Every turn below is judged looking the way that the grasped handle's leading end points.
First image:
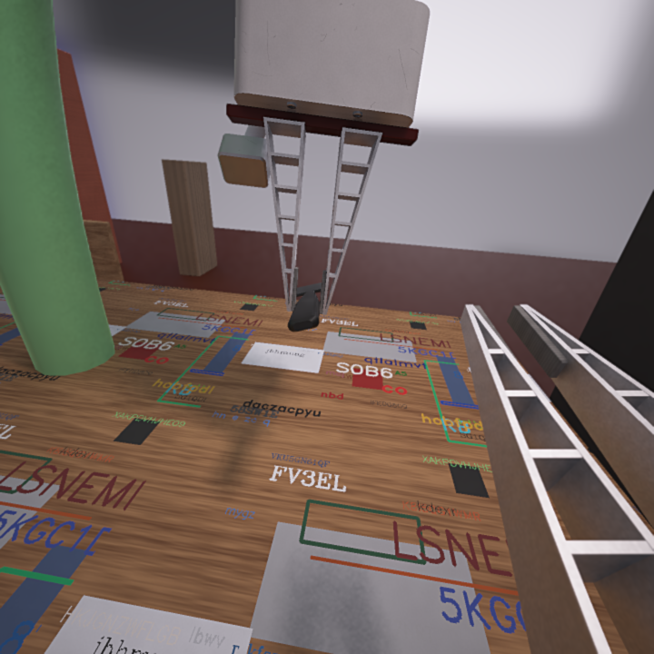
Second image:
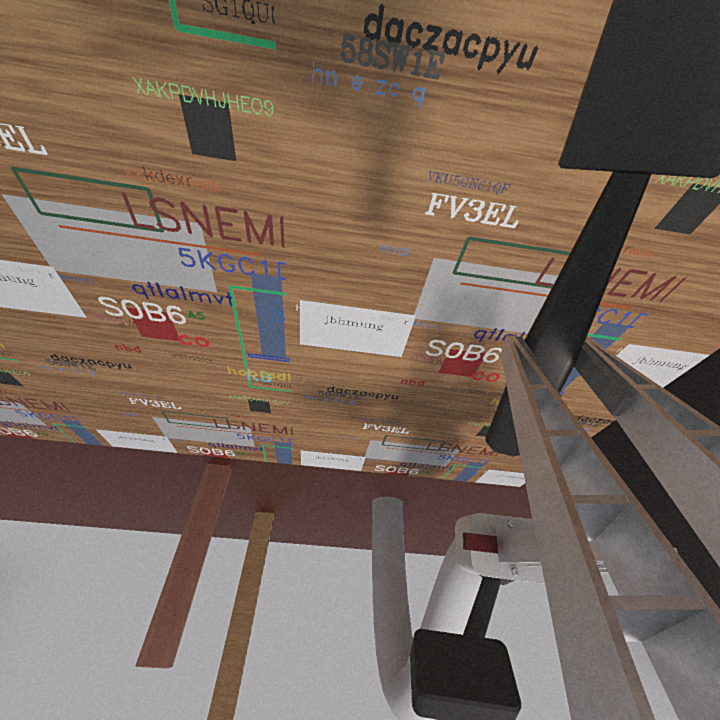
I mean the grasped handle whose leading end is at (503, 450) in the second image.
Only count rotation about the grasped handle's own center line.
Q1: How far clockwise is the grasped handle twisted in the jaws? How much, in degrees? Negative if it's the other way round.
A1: 18
